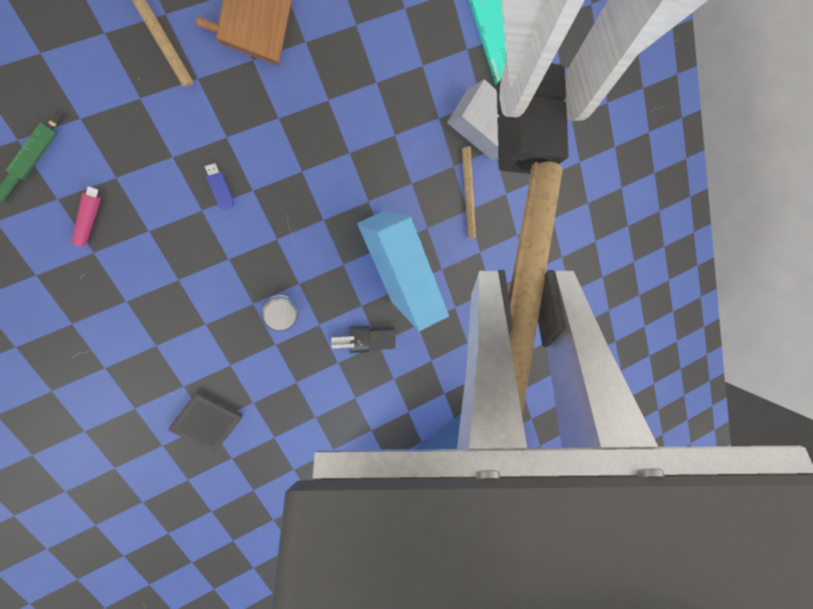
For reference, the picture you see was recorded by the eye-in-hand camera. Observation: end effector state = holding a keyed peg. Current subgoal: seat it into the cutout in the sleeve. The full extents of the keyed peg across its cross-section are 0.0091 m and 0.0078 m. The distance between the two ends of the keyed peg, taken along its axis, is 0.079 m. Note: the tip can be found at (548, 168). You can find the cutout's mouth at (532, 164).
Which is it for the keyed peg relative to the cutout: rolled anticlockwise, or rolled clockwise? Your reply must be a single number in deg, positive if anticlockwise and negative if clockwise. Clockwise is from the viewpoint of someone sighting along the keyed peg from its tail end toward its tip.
0.7
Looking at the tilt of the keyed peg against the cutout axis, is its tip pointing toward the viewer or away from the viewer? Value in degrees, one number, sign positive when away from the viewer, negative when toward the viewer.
10.2
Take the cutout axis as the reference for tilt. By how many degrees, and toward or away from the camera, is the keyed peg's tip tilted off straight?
10.2 degrees, away from the camera.
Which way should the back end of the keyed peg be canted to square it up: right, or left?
It should be canted right.
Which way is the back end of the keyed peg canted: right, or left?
It's canted left.
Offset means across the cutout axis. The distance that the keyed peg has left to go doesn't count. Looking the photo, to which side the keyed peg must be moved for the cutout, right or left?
Left
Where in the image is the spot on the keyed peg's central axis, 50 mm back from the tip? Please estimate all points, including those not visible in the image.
(521, 327)
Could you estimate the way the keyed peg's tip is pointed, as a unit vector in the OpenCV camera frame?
[0.22, -0.95, 0.20]
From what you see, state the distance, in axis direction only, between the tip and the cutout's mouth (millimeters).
1 mm
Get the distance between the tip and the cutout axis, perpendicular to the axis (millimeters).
5 mm
